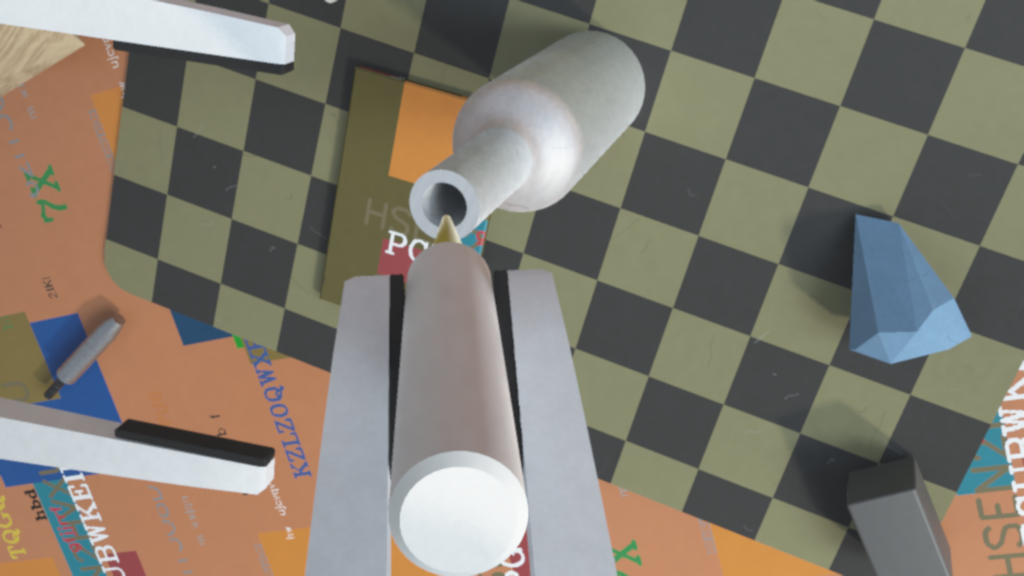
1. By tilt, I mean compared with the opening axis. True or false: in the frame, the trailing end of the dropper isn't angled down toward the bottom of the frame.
True

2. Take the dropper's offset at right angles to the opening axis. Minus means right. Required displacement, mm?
10 mm

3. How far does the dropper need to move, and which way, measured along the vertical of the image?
6 mm toward the bottom

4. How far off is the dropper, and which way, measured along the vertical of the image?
6 mm toward the top

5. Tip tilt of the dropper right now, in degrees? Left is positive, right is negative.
+20°
